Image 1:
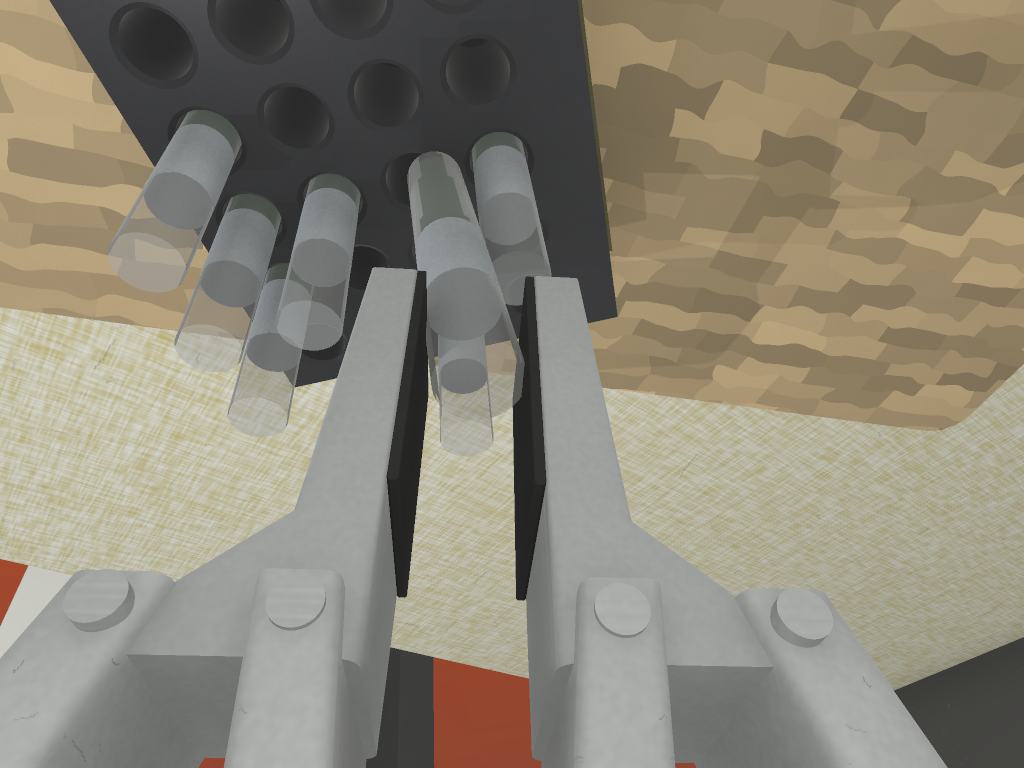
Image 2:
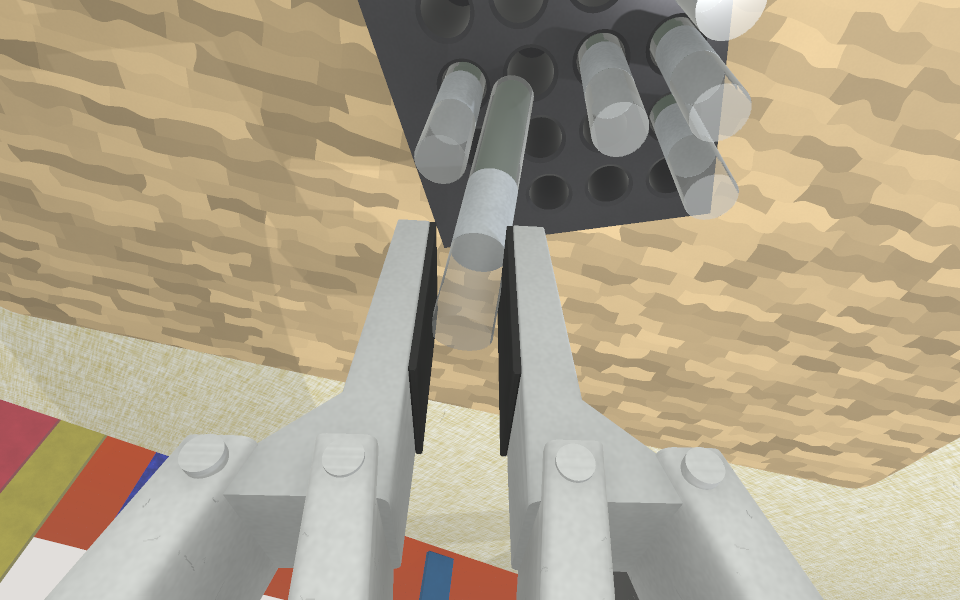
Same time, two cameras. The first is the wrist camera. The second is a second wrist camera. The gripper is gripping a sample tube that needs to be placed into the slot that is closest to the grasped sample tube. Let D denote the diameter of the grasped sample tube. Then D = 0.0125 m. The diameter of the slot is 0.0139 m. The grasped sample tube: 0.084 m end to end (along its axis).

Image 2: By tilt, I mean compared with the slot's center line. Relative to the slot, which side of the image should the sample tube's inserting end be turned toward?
Left

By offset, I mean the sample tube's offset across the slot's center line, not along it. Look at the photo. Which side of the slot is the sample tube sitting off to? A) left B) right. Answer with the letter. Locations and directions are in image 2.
A

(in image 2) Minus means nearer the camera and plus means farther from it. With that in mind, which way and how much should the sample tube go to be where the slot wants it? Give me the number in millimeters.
-4.1 mm

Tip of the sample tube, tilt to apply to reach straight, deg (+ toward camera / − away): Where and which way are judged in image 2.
-10°

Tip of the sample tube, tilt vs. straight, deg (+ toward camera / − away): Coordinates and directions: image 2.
10°
